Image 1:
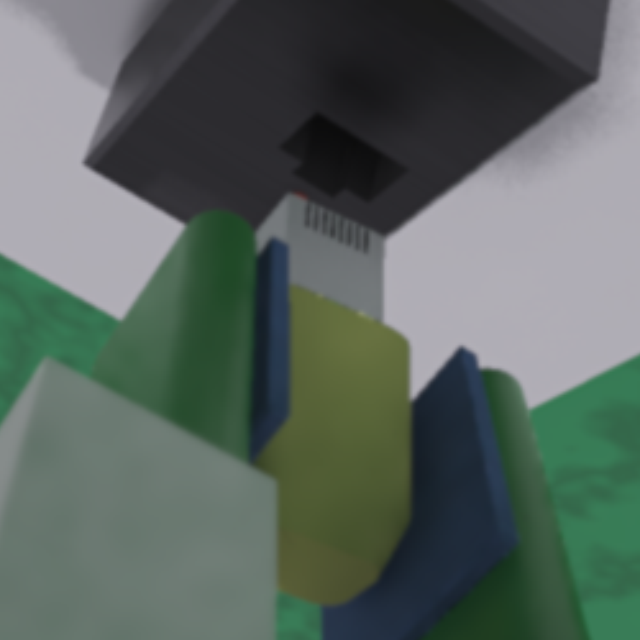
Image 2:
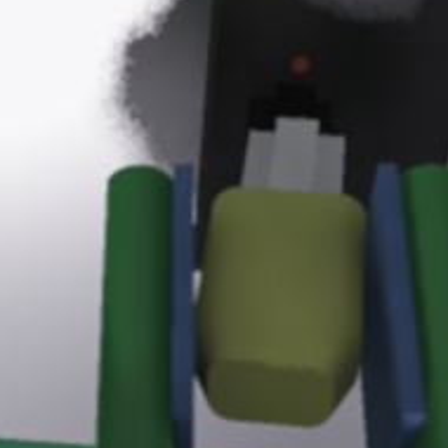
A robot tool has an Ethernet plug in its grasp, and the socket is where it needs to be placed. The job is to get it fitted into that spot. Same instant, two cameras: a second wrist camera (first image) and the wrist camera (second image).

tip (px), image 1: [320, 232]
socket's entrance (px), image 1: [343, 158]
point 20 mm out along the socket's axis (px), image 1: [305, 301]
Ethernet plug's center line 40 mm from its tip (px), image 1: [300, 553]
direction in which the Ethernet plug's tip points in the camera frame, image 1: [0.15, -0.79, 0.60]
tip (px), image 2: [296, 154]
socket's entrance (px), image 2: [293, 124]
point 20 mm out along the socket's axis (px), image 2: [298, 197]
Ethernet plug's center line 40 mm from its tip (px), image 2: [271, 383]
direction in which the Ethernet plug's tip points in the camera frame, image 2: [0.13, -0.65, 0.75]
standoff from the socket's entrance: 1.03 cm
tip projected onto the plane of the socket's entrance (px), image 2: [293, 119]
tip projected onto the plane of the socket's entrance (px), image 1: [339, 162]
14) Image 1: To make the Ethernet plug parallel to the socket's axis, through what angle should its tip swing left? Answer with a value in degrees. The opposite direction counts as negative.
-8
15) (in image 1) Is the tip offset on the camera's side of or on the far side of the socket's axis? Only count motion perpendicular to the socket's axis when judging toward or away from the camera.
far side
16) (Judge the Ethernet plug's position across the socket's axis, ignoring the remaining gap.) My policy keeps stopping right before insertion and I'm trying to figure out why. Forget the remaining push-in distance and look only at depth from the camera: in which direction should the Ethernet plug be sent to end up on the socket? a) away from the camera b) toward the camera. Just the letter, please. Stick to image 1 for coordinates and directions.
b
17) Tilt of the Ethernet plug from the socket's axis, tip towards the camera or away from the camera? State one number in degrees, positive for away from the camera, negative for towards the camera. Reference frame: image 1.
6
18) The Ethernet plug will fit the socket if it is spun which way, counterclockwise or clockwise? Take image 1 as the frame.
clockwise
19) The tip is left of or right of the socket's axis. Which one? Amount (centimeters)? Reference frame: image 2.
right, 0.01 cm
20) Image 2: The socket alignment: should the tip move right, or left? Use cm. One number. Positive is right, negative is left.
-0.01
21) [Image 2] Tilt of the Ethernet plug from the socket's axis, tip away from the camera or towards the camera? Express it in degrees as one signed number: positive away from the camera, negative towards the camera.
-8
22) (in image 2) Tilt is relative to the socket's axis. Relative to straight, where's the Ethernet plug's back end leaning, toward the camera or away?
It's leaning away from the camera.
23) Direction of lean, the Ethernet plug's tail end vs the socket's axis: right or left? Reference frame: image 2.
left
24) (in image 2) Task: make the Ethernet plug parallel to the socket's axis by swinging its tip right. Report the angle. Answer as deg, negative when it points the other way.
-6
